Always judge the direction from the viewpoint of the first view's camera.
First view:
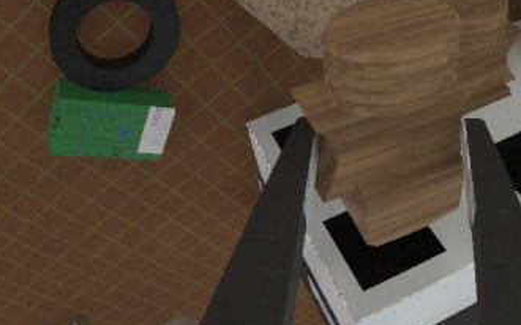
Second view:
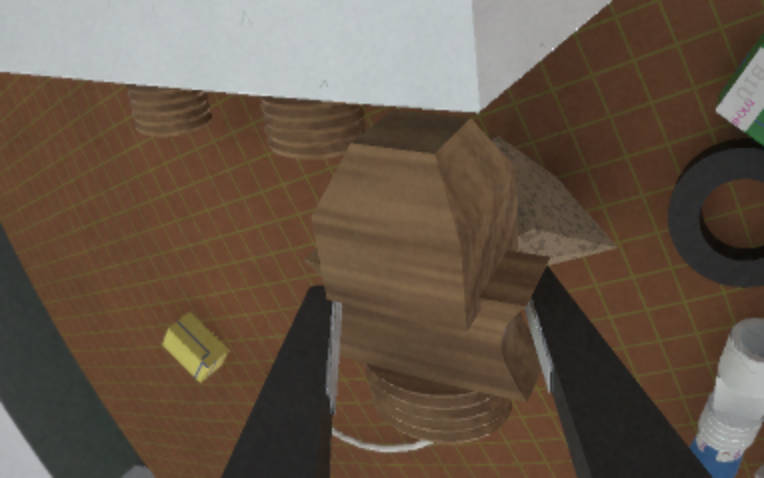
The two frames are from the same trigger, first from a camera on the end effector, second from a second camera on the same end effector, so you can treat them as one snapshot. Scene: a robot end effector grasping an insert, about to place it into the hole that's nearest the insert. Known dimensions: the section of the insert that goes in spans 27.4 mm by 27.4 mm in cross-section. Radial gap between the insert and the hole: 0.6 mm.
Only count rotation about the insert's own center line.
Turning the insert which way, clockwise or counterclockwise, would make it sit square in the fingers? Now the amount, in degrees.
28° clockwise
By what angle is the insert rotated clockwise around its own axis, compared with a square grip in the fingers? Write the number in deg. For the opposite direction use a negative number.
-28
